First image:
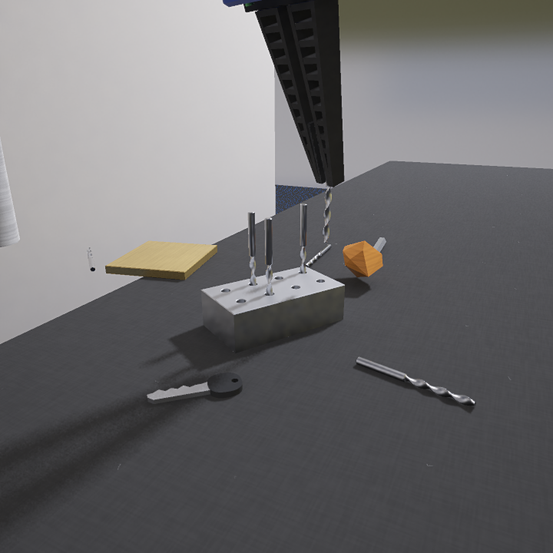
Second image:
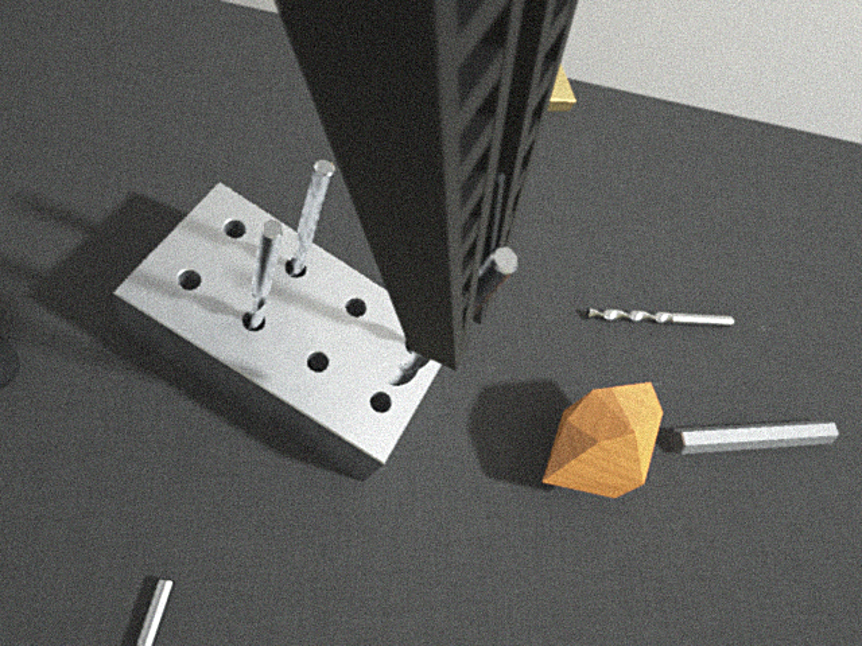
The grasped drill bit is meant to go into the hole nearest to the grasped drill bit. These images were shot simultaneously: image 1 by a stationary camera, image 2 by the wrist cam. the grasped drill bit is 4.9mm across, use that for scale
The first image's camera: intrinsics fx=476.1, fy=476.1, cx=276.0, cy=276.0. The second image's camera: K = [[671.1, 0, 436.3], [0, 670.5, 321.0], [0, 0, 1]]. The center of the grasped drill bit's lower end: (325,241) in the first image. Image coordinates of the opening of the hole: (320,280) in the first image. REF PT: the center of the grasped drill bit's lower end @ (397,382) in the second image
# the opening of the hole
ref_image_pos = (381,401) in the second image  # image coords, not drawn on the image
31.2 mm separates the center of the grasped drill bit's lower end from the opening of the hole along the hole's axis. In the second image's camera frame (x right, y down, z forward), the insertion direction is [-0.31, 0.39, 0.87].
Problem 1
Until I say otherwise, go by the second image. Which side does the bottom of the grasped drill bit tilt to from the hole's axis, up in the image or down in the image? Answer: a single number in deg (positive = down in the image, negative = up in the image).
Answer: -2

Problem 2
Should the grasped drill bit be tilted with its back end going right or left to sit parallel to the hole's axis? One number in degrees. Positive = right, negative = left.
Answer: 1

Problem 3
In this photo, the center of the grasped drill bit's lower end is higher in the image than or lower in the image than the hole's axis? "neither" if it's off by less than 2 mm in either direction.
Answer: lower

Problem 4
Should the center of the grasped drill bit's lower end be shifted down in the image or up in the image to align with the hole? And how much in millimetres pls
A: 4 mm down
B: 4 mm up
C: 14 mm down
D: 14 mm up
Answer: B

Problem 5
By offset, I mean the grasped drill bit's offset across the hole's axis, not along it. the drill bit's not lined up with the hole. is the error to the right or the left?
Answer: to the left
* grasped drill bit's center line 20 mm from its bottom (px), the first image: (327,213)
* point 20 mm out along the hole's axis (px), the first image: (321,254)
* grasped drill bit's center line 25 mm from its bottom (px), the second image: (425,350)
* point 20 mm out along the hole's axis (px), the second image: (398,380)
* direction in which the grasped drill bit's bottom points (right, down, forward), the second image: [-0.30, 0.36, 0.88]
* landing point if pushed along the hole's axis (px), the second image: (369,415)
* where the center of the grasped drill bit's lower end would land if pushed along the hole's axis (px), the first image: (324,283)

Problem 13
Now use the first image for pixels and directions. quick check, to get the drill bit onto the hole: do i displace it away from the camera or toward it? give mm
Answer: away from the camera, 5 mm

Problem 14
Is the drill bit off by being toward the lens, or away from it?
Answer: Toward the lens, 5 mm.
